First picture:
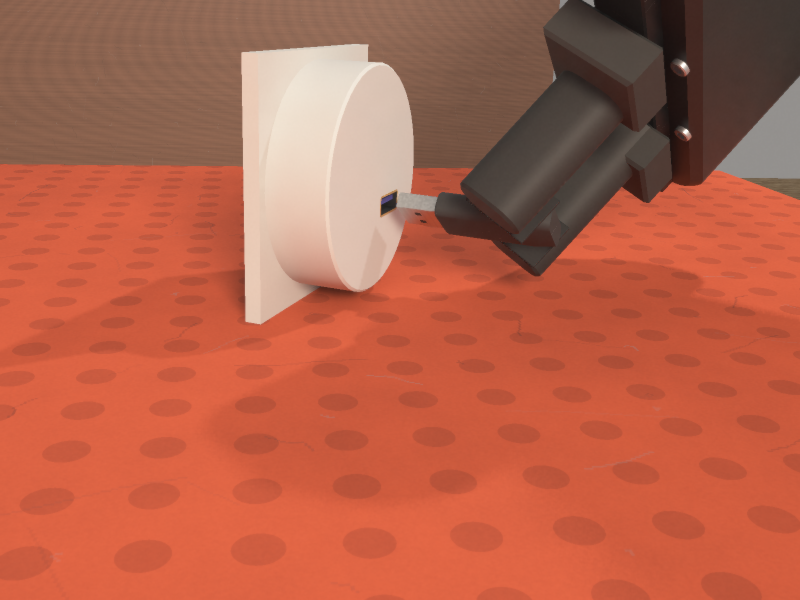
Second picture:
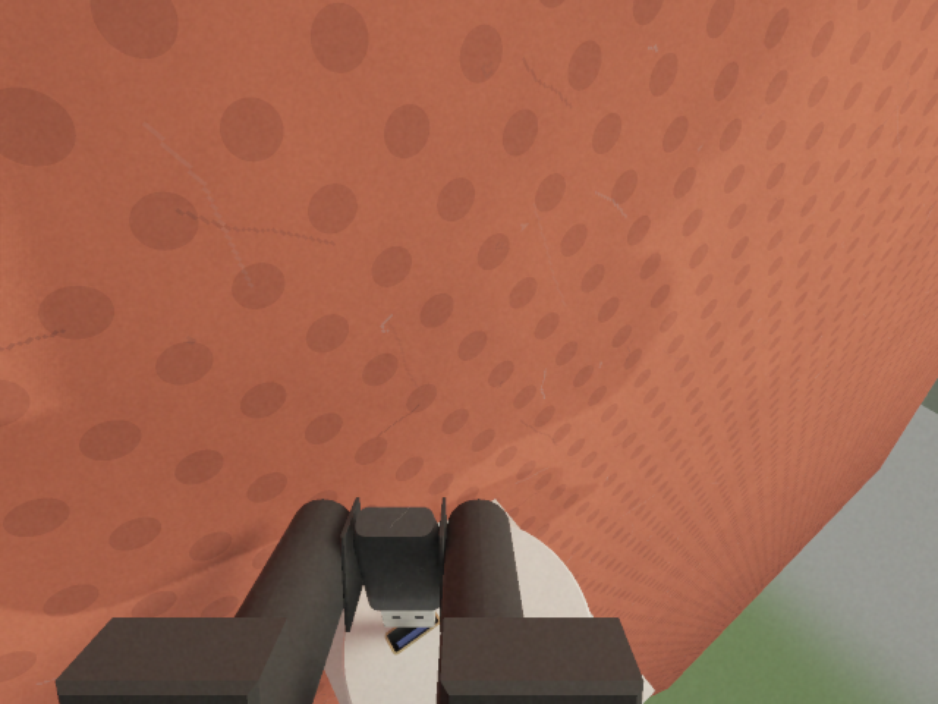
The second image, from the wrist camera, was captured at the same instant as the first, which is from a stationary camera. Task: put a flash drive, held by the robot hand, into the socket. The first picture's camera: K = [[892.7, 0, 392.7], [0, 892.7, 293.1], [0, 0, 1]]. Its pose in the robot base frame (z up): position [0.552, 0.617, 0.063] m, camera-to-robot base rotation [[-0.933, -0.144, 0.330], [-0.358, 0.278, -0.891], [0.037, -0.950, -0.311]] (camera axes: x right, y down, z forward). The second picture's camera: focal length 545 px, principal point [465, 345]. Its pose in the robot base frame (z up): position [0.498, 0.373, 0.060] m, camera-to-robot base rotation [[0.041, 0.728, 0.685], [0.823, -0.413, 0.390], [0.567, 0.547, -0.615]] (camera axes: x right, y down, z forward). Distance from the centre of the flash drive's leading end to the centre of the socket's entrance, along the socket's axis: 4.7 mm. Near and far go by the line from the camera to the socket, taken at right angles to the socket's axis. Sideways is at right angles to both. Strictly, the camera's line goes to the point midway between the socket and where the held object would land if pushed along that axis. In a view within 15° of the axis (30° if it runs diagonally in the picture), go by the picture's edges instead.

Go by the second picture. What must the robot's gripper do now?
Tilt the flash drive's tail end 3° to the left, pivoting on its tip. Twist it 35° anticlockwise, as seen from its tail end. Shift the flash drive 0.9 mm nearer to the camera. Then slide it straight in.
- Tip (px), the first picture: [404, 207]
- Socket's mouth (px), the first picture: [388, 203]
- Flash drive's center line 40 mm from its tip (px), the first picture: [543, 226]
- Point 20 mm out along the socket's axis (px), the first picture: [456, 211]
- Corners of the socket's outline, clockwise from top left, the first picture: [381, 198], [397, 190], [396, 207], [380, 215]
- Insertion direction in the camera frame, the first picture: [-0.93, -0.14, 0.33]
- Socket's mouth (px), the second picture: [412, 628]
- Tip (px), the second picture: [410, 617]
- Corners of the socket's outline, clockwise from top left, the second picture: [386, 635], [429, 605], [439, 621], [395, 653]
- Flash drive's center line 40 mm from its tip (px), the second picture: [396, 530]
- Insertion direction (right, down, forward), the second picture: [0.04, 0.73, 0.68]
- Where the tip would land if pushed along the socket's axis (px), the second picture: [412, 625]
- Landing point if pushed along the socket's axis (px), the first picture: [388, 206]
